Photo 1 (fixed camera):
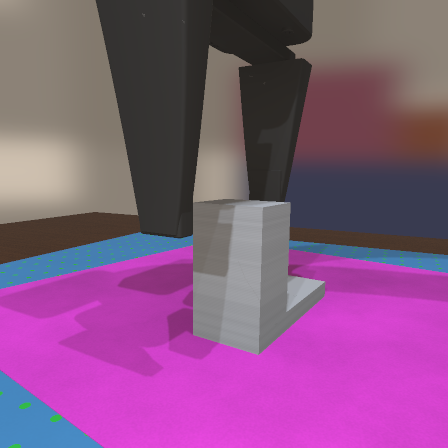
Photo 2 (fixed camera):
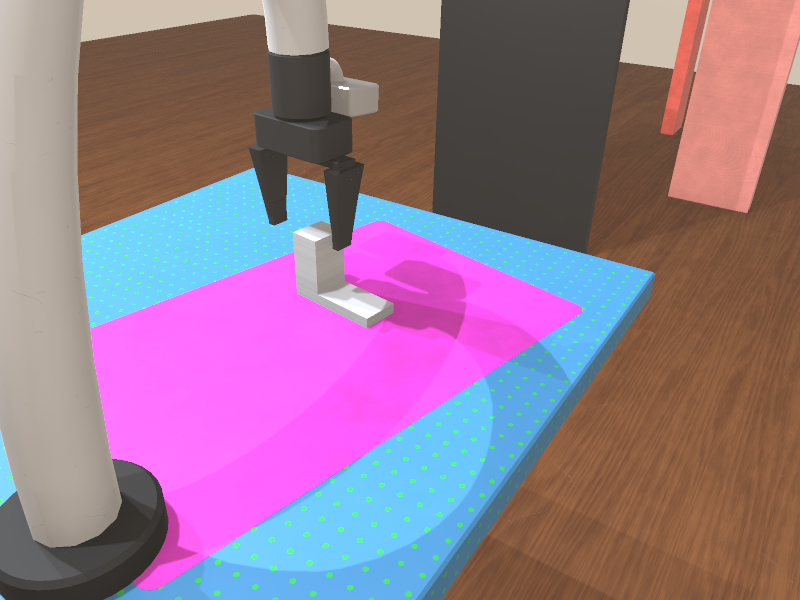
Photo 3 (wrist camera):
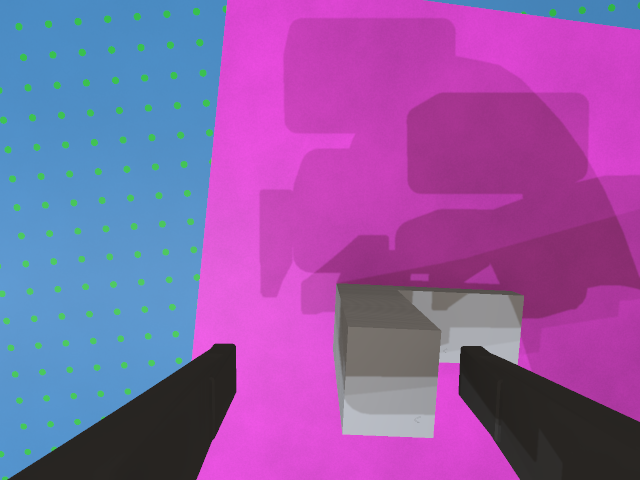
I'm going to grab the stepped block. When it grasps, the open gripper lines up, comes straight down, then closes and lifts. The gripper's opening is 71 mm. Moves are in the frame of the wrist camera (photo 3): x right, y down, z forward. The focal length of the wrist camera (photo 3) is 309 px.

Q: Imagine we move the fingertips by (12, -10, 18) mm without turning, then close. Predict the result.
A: It's held firmly, and lifts cleanly.
